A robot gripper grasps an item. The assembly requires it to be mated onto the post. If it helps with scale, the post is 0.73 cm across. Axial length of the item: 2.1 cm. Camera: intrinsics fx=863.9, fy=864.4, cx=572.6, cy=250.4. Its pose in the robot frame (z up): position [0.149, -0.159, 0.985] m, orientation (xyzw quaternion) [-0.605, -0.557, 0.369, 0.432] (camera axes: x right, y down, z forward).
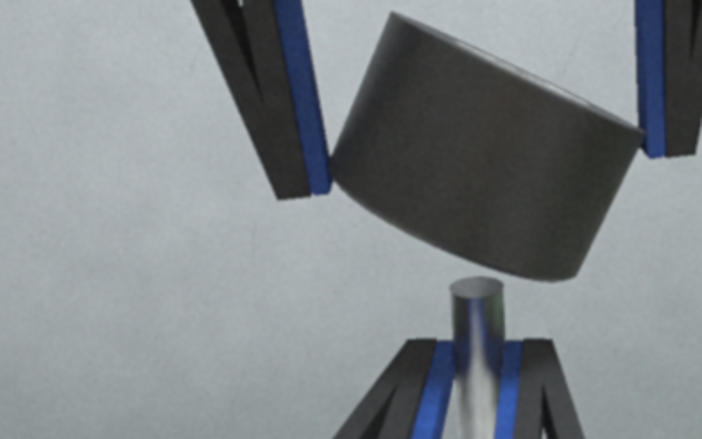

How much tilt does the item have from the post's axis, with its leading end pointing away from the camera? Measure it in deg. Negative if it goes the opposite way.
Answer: -5

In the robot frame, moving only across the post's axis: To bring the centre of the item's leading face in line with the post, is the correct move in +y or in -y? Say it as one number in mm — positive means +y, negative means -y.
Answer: 2.3

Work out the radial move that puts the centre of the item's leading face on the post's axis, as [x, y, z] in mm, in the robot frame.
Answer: [1.1, 2.3, 0.1]

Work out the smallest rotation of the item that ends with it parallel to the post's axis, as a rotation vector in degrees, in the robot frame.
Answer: [27, 5, 0]

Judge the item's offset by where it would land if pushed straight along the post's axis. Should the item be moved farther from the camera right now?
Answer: No

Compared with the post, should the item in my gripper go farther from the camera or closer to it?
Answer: It should go closer to the camera.

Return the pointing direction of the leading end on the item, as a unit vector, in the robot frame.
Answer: [0.09, -0.41, -0.91]

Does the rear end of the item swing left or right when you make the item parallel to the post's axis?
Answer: Left

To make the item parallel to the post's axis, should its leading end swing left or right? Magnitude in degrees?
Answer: 27° right

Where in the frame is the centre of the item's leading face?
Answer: (454, 221)

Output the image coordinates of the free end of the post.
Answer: (476, 286)

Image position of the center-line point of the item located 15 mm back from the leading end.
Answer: (502, 116)

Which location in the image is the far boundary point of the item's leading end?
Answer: (450, 192)

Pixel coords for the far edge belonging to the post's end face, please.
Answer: (475, 276)

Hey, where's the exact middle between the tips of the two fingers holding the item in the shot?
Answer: (491, 171)

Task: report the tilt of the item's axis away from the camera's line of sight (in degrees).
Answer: 78

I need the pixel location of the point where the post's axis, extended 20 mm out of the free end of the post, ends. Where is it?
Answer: (468, 139)

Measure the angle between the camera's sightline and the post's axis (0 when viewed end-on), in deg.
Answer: 67

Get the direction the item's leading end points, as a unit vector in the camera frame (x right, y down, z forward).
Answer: [-0.43, 0.88, 0.19]

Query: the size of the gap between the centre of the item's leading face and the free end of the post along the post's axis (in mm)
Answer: 8.9

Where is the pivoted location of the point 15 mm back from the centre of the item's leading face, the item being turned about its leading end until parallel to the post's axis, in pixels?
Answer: (447, 107)

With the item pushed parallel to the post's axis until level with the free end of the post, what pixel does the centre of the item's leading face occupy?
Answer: (458, 284)
